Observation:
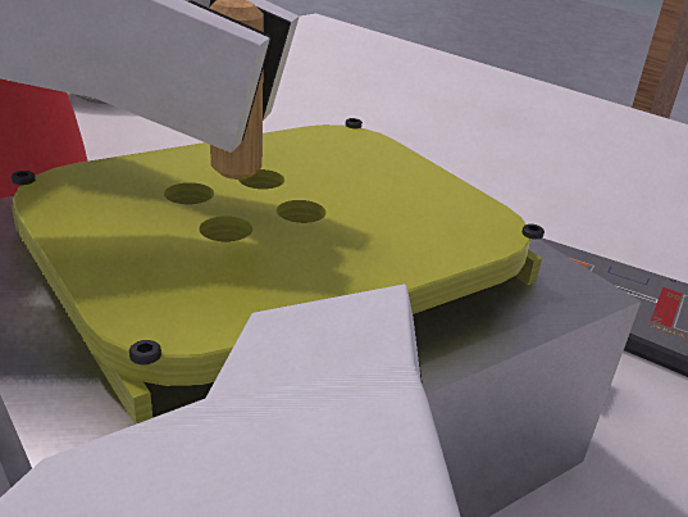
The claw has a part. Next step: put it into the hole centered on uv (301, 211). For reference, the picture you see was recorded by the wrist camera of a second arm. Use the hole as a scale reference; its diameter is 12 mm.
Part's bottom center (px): (236, 172)
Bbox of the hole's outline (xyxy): [276, 199, 326, 222]
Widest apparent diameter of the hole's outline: 50 px
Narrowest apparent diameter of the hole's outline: 23 px
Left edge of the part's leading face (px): (219, 171)
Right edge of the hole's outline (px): (326, 211)
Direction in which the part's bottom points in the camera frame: [-0.09, 0.83, 0.55]
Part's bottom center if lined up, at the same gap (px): (303, 171)
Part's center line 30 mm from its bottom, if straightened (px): (235, 36)
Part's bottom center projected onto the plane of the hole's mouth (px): (237, 212)
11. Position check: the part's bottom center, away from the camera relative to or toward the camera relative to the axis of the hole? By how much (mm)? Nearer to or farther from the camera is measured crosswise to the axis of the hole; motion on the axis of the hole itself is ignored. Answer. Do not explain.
Toward, 1.6 mm
